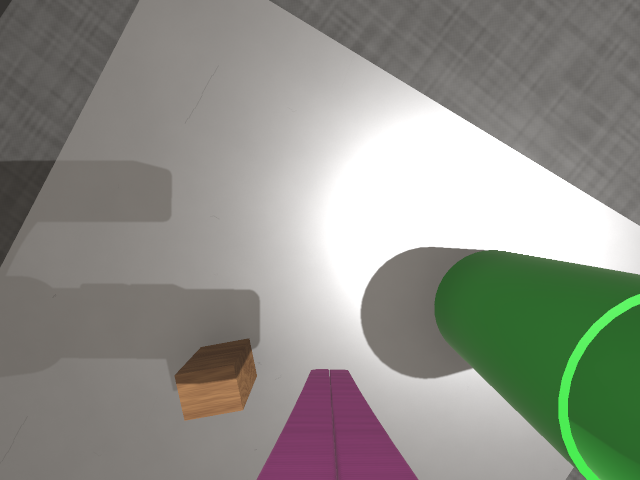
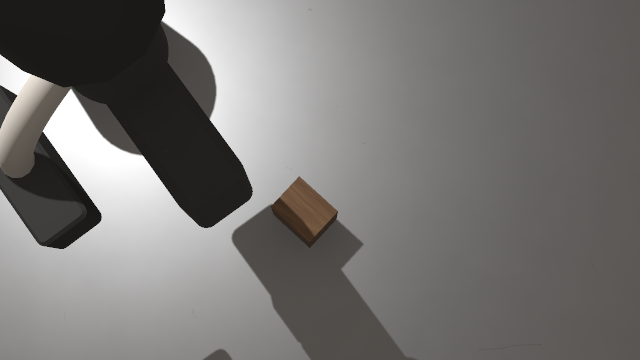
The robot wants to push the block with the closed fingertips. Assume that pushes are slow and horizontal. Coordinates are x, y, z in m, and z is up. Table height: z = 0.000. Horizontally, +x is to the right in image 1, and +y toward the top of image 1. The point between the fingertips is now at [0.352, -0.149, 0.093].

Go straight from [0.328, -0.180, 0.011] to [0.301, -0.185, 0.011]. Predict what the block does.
It slides along with almost no turn.
